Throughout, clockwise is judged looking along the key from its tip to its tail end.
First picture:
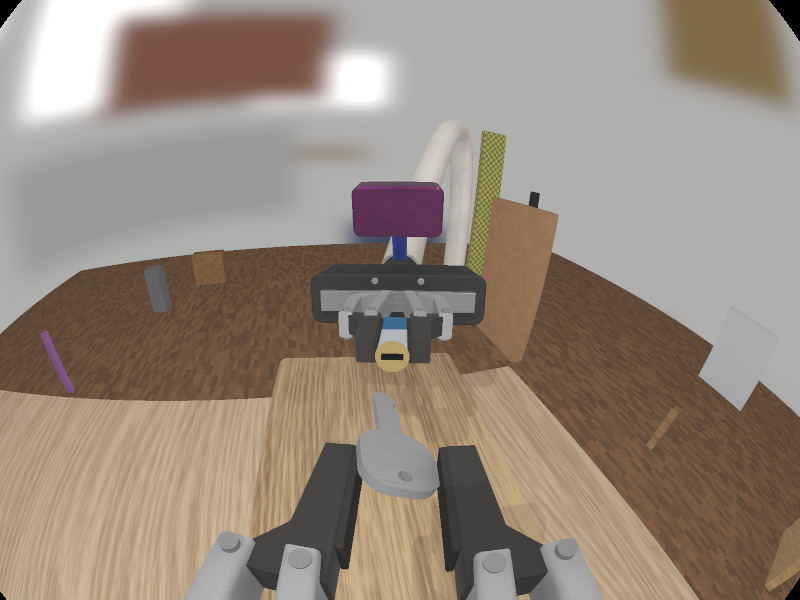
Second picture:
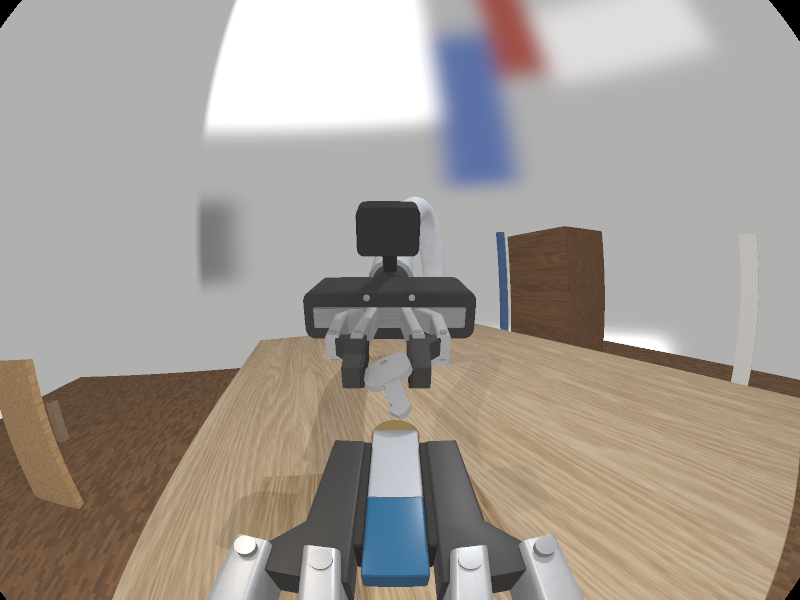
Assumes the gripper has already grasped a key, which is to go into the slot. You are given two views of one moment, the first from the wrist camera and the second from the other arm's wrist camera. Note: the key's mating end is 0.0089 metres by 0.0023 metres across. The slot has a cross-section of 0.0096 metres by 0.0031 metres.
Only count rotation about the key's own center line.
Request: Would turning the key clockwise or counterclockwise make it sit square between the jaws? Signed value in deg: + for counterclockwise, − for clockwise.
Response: -24
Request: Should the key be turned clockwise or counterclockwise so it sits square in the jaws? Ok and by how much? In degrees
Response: Clockwise, 24°
